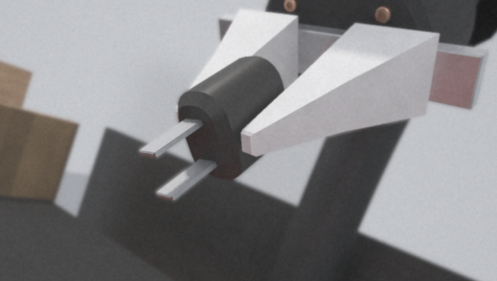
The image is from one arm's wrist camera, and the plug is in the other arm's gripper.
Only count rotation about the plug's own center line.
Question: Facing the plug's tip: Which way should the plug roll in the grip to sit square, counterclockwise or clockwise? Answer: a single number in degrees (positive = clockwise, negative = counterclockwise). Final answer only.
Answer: 13
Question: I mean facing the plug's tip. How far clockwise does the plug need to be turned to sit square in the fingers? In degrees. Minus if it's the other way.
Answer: 13
